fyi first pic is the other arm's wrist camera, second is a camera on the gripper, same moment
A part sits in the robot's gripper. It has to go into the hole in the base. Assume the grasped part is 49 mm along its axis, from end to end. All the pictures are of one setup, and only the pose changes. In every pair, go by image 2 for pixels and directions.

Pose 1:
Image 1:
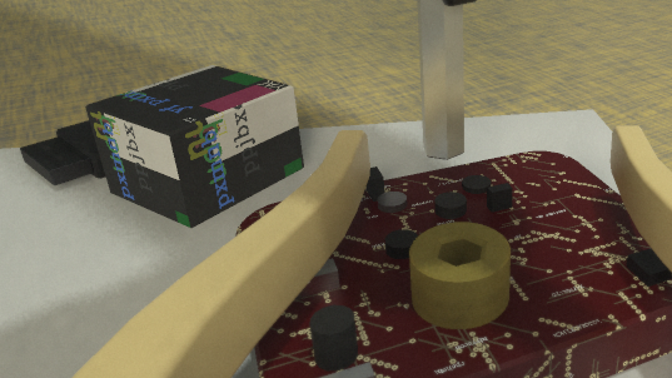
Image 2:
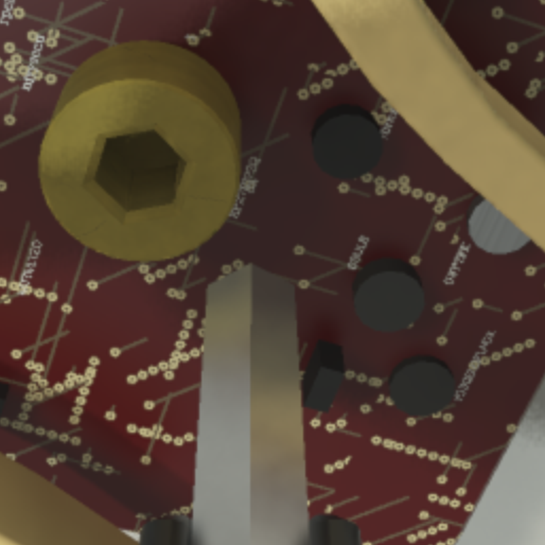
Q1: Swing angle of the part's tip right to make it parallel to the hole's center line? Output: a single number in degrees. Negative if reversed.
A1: 0
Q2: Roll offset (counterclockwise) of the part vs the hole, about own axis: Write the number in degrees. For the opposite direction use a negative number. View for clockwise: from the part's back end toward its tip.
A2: 19
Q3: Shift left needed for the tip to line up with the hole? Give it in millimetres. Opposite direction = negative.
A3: 11.0
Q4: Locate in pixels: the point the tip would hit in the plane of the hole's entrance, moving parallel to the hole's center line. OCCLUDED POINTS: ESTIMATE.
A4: (250, 223)

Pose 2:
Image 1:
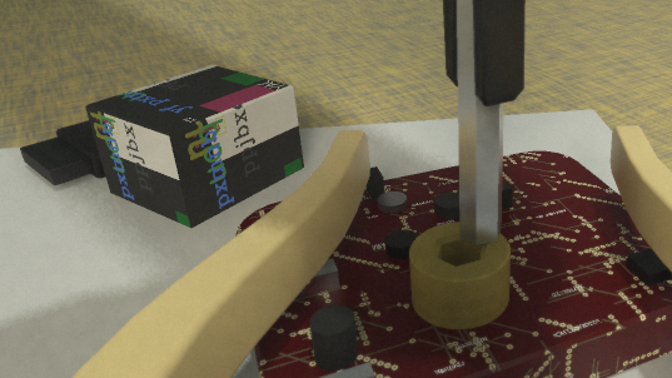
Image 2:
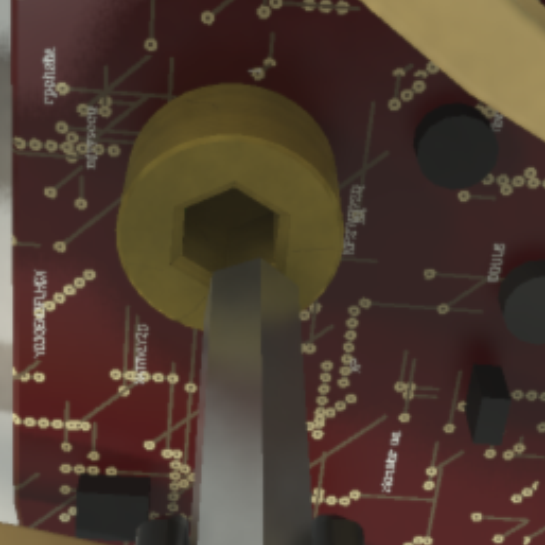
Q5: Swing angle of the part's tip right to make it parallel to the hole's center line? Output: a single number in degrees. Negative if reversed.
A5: 0
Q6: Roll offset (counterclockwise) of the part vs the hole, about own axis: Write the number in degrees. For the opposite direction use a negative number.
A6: -6
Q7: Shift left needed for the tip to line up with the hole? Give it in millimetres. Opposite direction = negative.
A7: 1.8
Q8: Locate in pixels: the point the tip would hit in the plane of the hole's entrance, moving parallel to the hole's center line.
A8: (251, 295)

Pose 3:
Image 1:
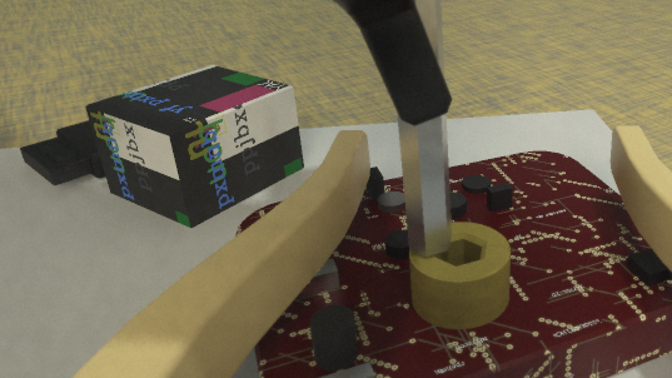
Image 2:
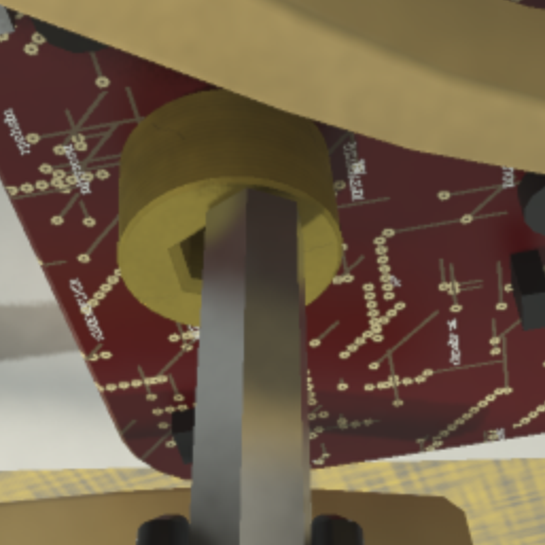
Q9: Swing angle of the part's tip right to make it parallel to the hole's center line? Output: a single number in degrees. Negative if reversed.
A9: -4
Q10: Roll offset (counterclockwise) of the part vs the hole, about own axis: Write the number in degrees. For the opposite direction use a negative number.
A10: -1
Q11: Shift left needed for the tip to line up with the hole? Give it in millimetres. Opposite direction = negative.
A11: 2.3
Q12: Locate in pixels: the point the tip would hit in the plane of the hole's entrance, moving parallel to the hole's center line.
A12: (255, 216)

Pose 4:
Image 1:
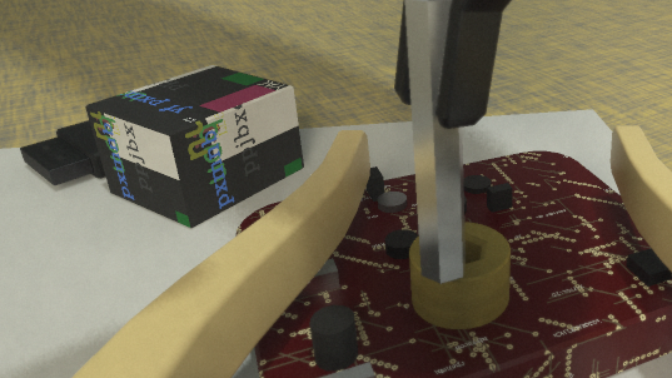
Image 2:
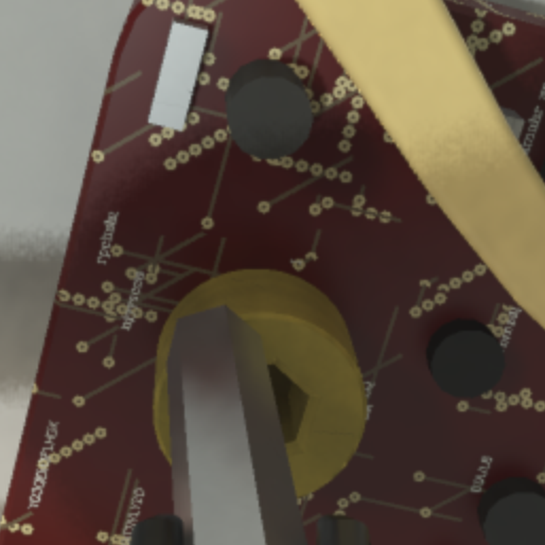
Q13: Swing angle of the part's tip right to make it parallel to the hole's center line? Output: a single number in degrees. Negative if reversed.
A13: 2
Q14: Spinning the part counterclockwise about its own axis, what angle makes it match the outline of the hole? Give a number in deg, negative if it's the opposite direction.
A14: -1
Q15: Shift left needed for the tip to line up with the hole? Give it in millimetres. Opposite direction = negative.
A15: -3.7
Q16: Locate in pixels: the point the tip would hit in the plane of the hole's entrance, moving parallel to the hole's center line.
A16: (212, 344)
